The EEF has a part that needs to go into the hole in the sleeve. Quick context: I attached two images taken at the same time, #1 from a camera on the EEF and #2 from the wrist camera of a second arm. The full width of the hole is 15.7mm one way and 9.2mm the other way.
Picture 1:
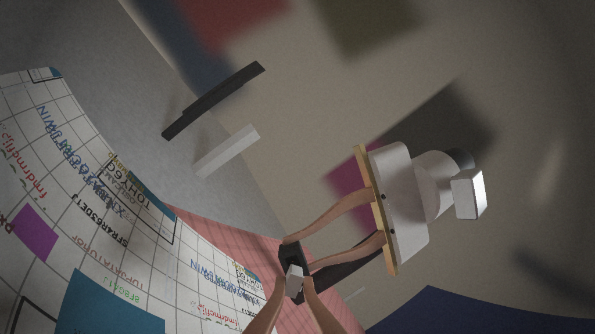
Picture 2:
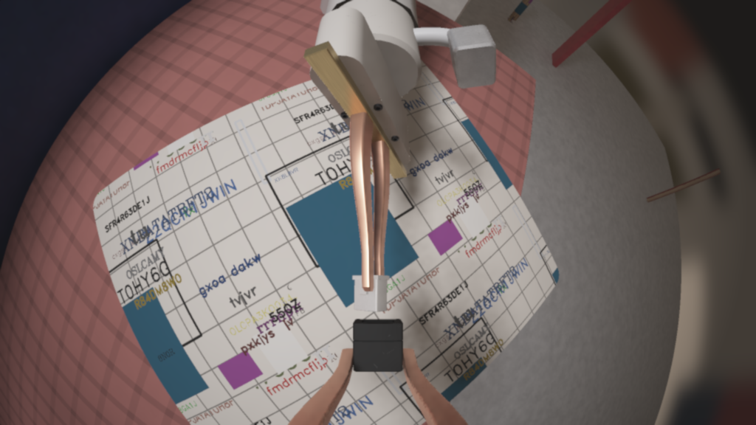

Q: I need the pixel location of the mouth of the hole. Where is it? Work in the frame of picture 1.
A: (294, 265)

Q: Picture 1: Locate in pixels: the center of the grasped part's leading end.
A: (292, 274)

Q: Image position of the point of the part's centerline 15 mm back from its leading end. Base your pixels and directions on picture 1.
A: (292, 284)

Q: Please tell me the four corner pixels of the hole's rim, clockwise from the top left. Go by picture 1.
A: (284, 258), (296, 254), (303, 273), (291, 276)

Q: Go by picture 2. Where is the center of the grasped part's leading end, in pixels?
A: (370, 310)

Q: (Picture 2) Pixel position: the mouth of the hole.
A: (378, 321)

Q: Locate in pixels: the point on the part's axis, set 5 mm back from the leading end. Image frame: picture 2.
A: (370, 300)

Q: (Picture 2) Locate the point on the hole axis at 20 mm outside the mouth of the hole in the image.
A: (378, 281)

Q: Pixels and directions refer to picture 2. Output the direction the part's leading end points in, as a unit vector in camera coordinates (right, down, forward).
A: [-0.01, 0.96, -0.28]

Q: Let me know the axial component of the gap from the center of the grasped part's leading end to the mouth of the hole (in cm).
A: 0.52 cm

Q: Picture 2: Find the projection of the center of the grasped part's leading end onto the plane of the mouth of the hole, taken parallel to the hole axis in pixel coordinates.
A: (370, 320)

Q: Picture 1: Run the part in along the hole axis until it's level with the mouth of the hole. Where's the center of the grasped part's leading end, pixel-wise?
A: (292, 271)

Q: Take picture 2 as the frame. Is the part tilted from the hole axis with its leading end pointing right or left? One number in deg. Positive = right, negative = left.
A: -0.8

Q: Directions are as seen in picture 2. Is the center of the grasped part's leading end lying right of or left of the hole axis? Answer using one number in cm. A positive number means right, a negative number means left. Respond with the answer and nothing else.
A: -0.38

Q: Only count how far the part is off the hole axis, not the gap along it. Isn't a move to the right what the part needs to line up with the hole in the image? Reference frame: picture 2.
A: Yes

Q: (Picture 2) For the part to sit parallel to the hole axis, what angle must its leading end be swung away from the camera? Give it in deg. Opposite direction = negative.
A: +1.1

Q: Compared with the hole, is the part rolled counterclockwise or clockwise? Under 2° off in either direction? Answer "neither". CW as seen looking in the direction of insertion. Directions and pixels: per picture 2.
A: clockwise

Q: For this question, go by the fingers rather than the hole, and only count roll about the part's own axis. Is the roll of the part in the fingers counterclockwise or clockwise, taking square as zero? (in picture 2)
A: clockwise

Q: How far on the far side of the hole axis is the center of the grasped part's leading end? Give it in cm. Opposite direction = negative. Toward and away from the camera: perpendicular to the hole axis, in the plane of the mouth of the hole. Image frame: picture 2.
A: +0.24

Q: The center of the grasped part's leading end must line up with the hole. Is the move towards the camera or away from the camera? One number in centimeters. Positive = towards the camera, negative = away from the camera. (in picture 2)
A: +0.24
